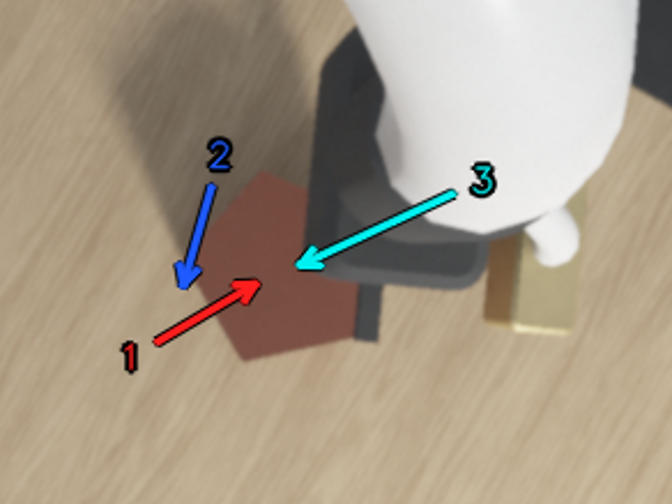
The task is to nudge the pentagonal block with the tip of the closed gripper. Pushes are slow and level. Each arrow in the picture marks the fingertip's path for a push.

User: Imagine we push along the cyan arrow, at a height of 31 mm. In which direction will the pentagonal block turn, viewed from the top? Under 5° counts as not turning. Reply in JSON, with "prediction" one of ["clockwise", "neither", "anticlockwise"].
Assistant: {"prediction": "neither"}
